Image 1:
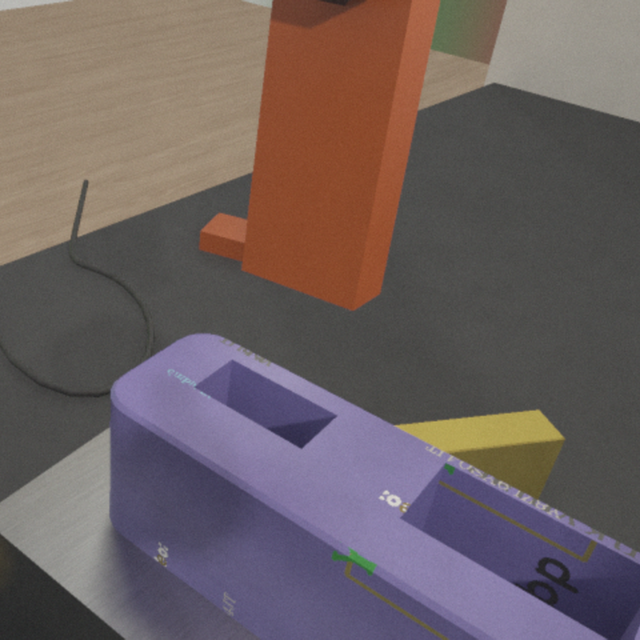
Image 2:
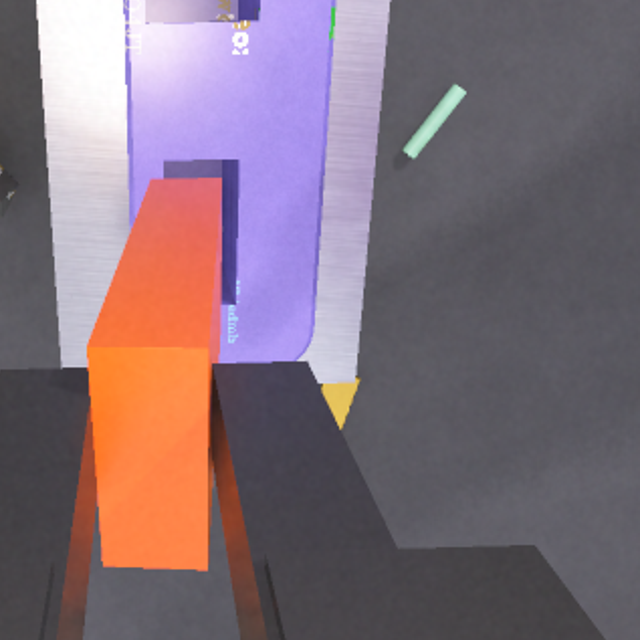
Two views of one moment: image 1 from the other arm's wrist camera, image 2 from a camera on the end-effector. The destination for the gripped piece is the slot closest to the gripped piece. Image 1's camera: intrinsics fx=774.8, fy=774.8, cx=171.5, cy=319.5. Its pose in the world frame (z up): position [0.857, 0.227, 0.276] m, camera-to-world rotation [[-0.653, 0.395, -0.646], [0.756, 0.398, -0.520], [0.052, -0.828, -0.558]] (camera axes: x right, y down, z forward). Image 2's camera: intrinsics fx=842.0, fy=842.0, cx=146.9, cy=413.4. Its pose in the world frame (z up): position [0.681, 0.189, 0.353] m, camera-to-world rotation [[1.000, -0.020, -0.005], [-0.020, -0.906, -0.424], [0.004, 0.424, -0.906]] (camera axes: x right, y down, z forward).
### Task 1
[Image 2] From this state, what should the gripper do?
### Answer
Tilt the gripped piece's rear end 5.8° to the right and 4.2° toward the top of the picture, pivoting on its leading end. Shift the gripped piece 0.58 cm to the right and 0.49 cm toward the bottom of the picture. Then slide it straight in.
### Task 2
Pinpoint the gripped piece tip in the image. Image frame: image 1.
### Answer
(309, 281)
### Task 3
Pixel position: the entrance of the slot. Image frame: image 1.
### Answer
(264, 401)
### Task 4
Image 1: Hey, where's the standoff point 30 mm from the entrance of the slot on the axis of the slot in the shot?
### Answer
(276, 319)
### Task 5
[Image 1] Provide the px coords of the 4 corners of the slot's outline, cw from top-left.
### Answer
(193, 387), (232, 359), (337, 415), (301, 449)
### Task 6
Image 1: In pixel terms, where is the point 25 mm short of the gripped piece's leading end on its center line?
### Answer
(323, 194)
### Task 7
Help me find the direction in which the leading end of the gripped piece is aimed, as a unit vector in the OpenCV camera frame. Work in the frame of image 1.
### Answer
[-0.06, 0.89, 0.45]
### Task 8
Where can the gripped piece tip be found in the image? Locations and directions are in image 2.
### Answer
(187, 257)
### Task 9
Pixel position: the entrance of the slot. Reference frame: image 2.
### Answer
(200, 235)
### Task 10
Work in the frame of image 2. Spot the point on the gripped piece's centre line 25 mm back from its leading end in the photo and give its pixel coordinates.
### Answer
(180, 298)
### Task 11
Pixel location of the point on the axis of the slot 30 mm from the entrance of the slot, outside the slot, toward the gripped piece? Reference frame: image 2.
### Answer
(208, 264)
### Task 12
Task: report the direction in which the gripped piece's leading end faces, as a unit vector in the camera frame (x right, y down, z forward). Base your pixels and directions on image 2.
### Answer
[0.10, -0.49, 0.87]
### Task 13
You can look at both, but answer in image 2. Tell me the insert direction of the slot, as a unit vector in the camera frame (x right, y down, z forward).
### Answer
[0.00, -0.42, 0.91]
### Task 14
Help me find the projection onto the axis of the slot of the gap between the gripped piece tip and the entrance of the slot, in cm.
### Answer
4.24
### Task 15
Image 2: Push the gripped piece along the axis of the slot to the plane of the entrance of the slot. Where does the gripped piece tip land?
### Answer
(179, 217)
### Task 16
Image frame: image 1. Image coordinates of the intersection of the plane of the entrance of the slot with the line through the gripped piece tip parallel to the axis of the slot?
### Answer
(288, 399)
